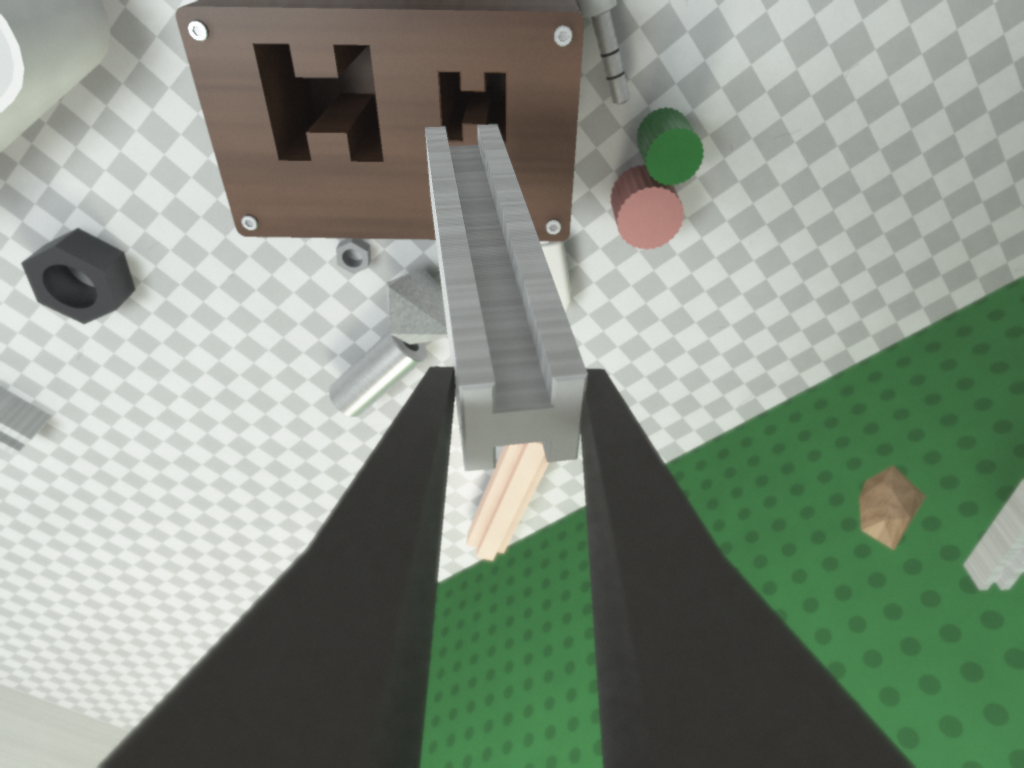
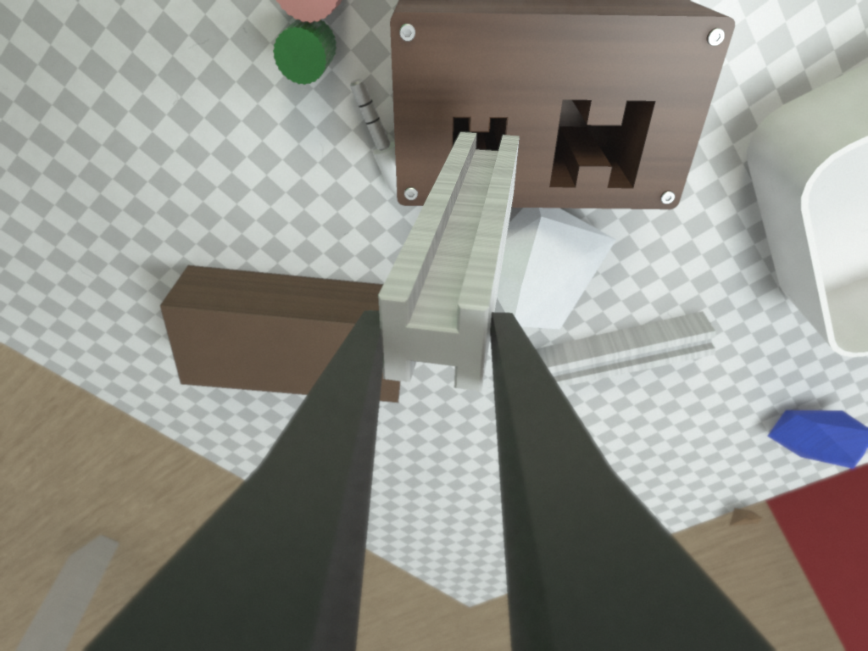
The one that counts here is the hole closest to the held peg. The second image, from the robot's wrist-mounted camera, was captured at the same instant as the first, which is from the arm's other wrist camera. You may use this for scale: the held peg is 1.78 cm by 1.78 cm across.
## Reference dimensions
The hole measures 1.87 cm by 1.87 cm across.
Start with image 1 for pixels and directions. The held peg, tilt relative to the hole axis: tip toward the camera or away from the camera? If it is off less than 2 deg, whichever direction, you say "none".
none
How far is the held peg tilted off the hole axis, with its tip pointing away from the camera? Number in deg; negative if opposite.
-1
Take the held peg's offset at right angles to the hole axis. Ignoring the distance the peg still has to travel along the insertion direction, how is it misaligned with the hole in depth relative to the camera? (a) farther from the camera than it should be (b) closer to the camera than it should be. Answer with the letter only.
a
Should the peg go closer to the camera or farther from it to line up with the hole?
Closer
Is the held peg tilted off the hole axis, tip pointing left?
yes
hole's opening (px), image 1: [473, 108]
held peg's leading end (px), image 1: [462, 160]
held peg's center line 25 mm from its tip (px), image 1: [472, 204]
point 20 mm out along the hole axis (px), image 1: [468, 129]
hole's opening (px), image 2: [478, 144]
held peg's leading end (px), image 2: [487, 162]
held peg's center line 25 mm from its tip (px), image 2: [478, 192]
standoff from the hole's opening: 29 mm
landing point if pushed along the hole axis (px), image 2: [482, 130]
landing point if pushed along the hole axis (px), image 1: [470, 125]
